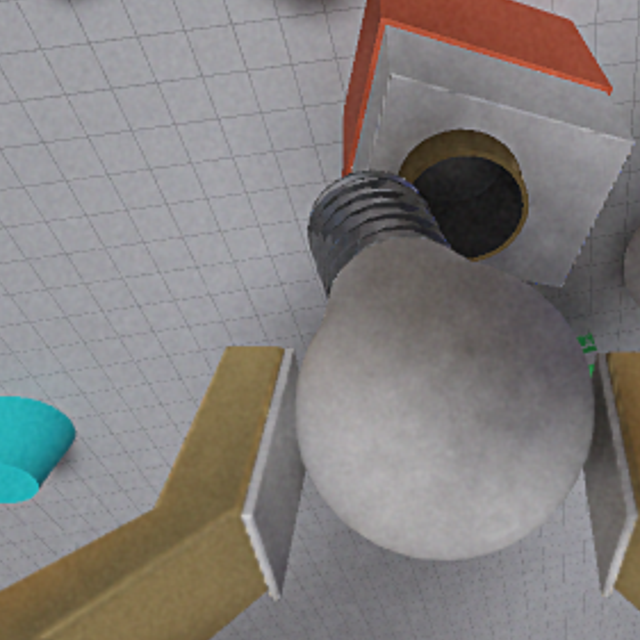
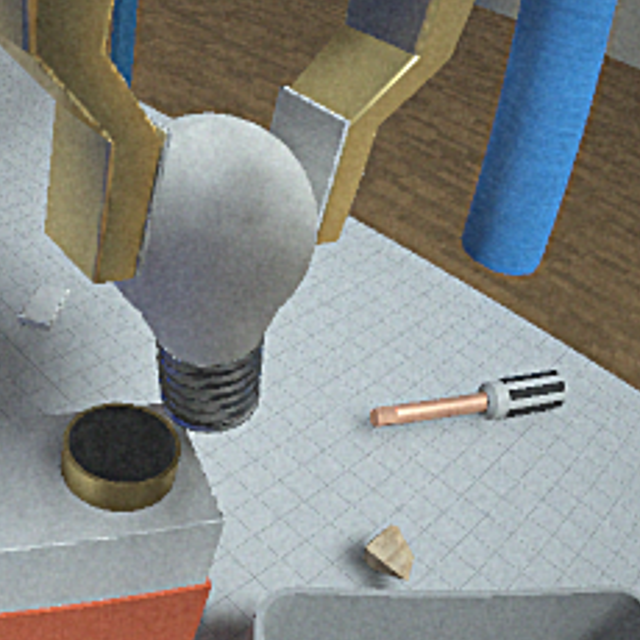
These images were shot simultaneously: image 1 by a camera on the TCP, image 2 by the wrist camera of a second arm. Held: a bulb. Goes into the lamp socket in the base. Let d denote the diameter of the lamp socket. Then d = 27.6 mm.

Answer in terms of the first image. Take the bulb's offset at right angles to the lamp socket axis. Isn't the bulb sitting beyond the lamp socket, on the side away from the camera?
No

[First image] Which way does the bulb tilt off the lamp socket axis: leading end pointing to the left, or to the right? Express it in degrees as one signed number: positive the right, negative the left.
-12

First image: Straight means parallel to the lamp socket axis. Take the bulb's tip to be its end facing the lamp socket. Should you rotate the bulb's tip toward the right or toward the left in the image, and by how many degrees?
Toward the right, 12°

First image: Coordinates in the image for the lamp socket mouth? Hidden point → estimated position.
(464, 210)

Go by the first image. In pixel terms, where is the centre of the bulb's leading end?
(368, 223)

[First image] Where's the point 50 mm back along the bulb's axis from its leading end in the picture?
(437, 386)

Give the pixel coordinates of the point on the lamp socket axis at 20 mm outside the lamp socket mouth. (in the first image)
(474, 262)

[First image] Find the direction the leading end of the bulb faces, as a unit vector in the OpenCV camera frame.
[-0.35, -0.66, 0.67]

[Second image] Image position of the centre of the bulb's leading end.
(209, 396)

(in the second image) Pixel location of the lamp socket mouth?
(122, 442)

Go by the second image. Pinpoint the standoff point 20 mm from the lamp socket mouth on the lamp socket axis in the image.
(130, 384)

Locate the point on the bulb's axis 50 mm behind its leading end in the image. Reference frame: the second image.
(208, 242)

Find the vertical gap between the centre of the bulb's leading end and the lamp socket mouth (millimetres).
11 mm

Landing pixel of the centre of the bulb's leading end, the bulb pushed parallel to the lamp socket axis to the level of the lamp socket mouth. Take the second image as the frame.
(202, 428)

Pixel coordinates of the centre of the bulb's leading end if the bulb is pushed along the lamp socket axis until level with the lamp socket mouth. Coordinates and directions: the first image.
(367, 193)
